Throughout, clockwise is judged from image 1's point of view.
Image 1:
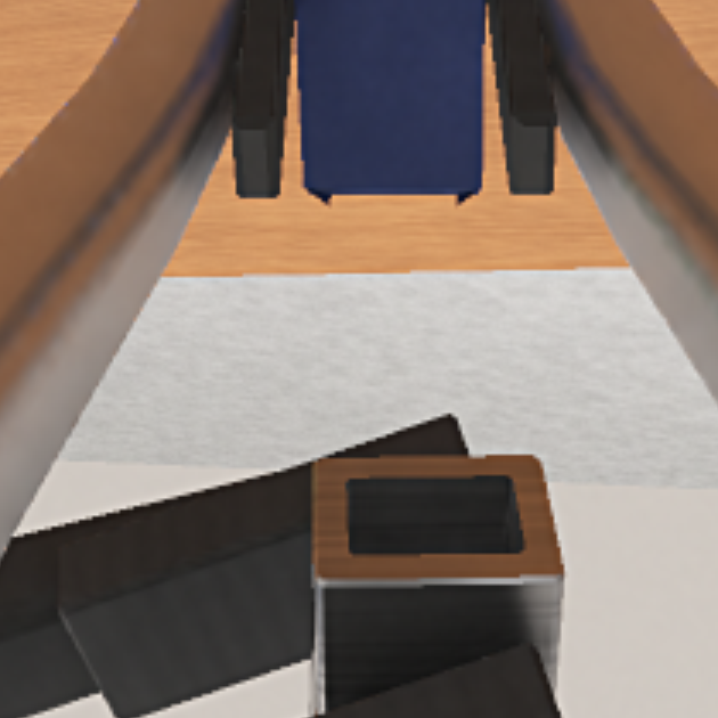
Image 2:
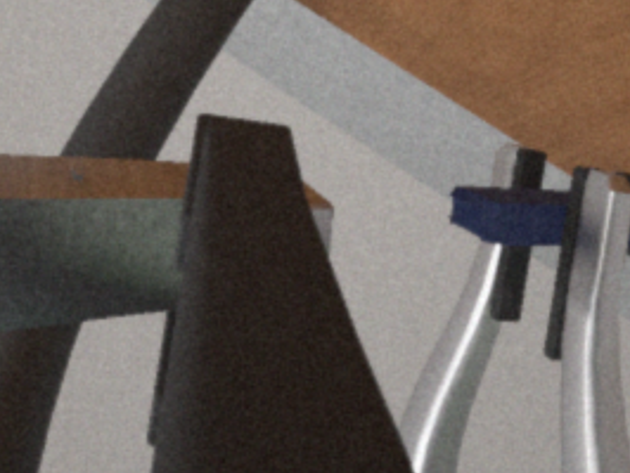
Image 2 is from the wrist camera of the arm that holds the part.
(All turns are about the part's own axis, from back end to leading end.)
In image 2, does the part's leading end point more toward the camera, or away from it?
Away
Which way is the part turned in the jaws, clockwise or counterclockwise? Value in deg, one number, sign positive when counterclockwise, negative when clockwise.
-8
